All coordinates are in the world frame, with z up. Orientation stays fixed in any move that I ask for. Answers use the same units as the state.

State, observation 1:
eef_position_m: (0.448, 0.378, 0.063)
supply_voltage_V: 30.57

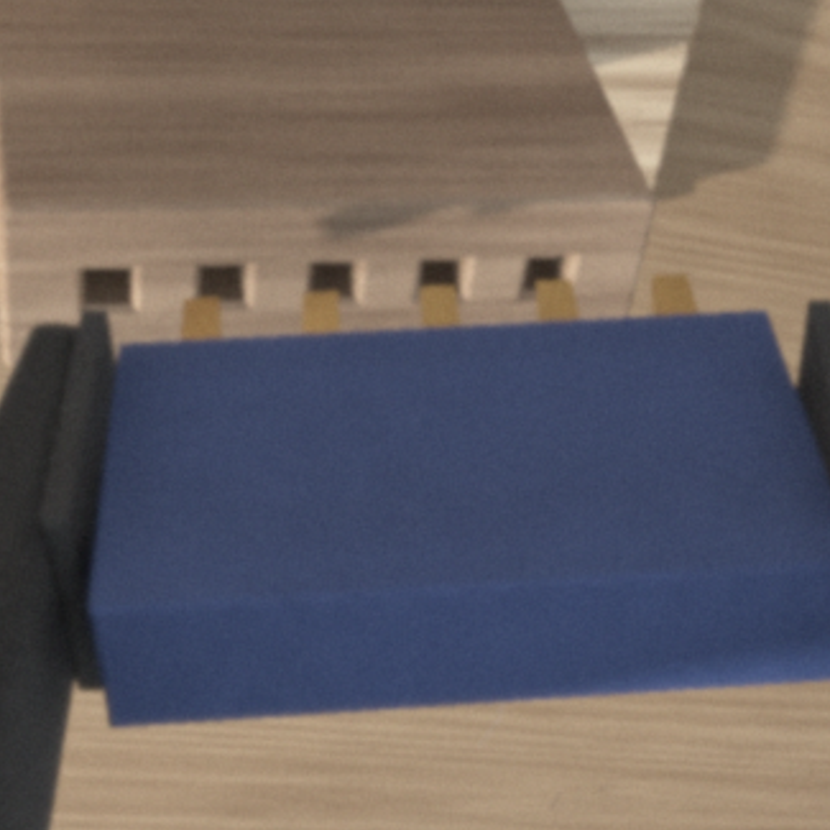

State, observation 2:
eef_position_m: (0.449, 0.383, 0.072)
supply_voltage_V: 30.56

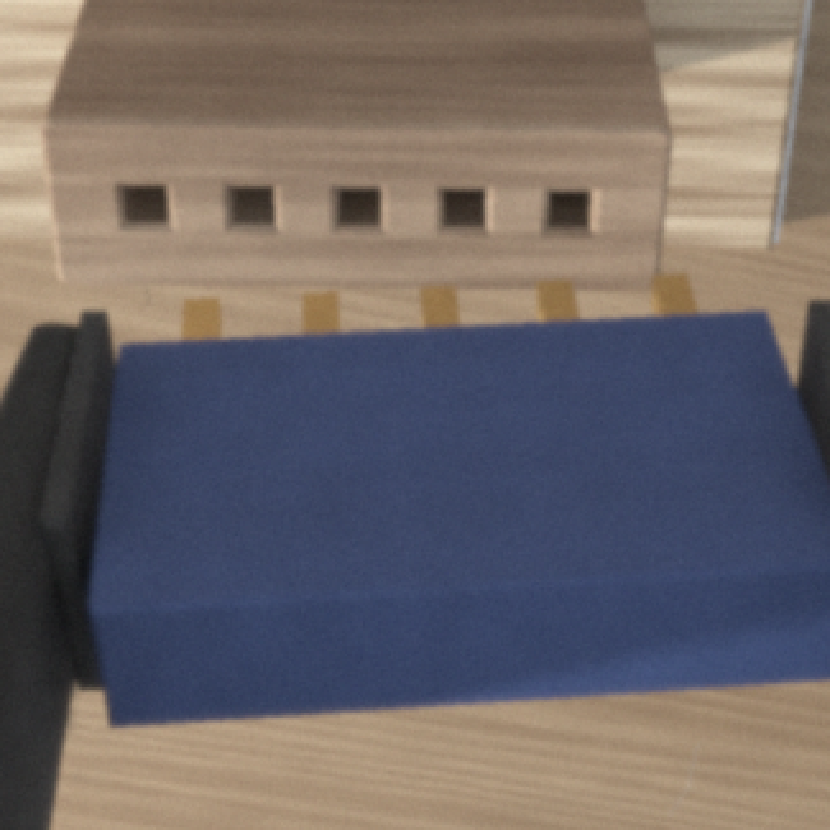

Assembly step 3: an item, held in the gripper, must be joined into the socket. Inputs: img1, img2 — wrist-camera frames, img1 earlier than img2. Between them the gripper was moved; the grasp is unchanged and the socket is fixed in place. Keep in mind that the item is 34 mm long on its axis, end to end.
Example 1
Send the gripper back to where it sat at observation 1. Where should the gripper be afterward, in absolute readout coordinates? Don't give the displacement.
(0.448, 0.378, 0.063)
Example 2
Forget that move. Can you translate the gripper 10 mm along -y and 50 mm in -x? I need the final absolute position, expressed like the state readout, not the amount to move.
(0.399, 0.373, 0.072)
